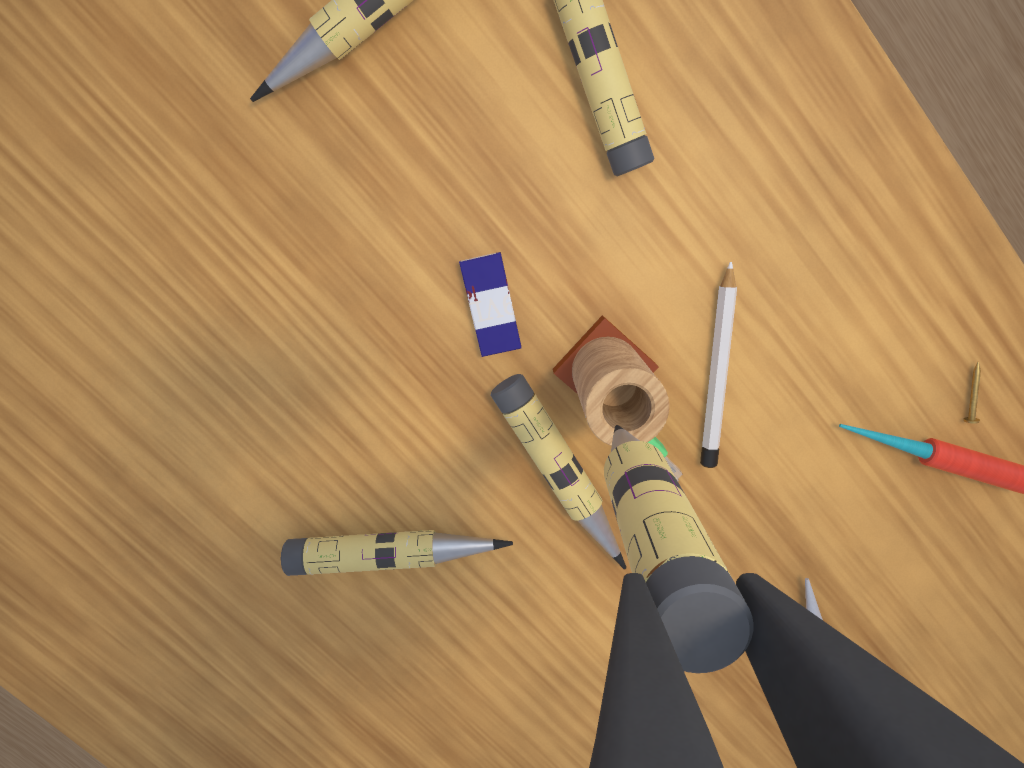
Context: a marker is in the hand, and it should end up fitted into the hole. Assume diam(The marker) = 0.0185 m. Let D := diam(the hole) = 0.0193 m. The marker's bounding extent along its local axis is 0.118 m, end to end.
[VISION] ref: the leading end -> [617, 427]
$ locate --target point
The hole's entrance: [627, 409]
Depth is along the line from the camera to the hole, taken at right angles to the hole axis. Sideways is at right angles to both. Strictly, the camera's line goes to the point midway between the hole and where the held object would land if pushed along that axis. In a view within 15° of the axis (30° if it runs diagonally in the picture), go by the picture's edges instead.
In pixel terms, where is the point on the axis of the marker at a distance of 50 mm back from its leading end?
[640, 483]
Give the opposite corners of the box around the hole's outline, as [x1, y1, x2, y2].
[602, 385, 651, 432]
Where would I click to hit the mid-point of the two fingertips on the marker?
[687, 598]
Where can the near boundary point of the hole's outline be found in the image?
[617, 388]
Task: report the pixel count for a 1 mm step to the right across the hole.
2.6
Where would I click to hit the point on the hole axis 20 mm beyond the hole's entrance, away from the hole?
[636, 426]
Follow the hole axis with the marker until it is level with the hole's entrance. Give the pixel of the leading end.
[607, 406]
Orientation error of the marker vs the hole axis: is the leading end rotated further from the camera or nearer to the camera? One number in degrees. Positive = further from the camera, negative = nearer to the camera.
2
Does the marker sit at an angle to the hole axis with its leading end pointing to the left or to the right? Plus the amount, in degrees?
right, 1 deg
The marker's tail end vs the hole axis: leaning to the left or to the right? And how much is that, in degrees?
left, 1 deg
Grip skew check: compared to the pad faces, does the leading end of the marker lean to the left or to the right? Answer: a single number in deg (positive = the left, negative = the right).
-1
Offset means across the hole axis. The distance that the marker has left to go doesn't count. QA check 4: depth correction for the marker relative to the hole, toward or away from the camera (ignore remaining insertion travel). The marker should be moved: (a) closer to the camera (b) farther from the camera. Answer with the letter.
b
